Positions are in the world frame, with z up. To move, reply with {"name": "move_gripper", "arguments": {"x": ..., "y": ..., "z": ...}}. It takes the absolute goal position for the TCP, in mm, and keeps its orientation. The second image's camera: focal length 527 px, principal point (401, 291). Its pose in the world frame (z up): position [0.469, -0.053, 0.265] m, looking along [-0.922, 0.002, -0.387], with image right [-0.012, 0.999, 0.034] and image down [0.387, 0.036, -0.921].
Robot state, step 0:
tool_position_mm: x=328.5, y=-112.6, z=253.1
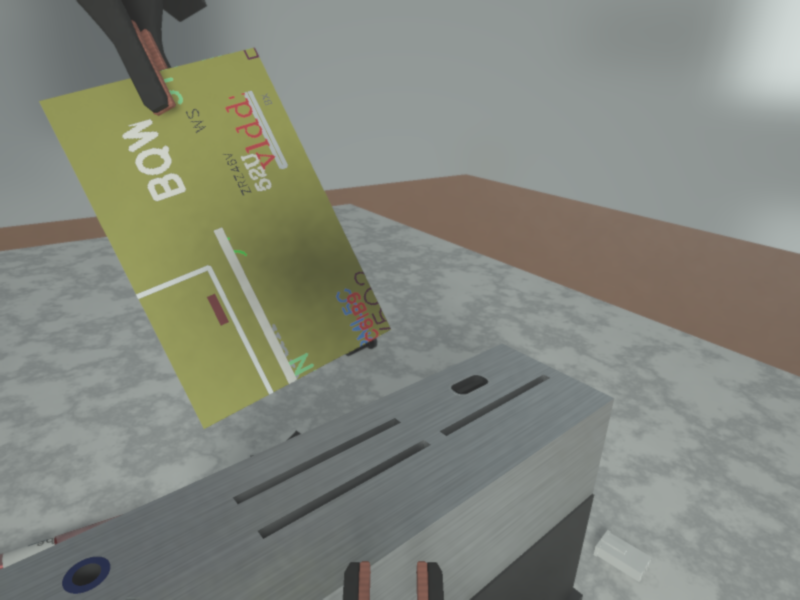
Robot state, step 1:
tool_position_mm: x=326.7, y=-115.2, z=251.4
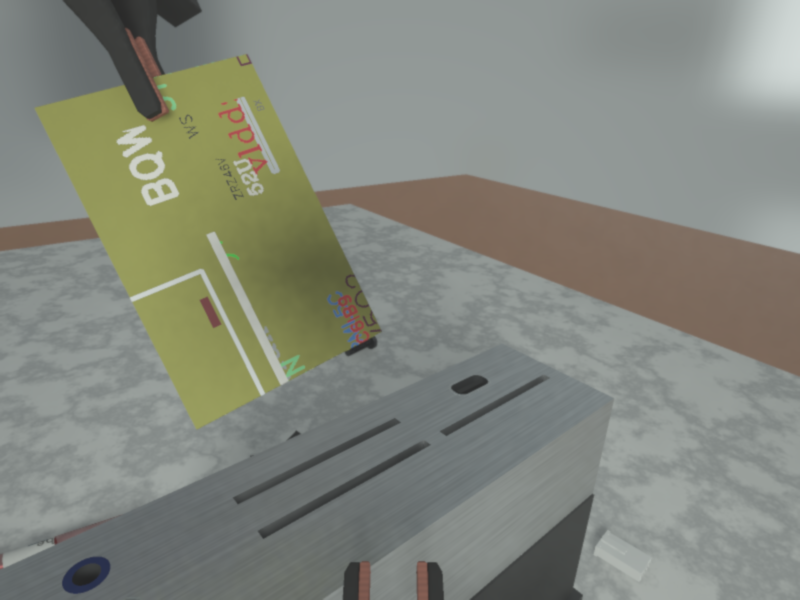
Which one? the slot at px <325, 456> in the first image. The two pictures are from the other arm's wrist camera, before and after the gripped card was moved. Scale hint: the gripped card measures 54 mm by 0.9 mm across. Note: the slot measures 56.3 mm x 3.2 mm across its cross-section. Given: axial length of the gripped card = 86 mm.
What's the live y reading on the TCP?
-115.2 mm

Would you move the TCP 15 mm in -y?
{"name": "move_gripper", "arguments": {"x": 326.7, "y": -130.2, "z": 251.4}}
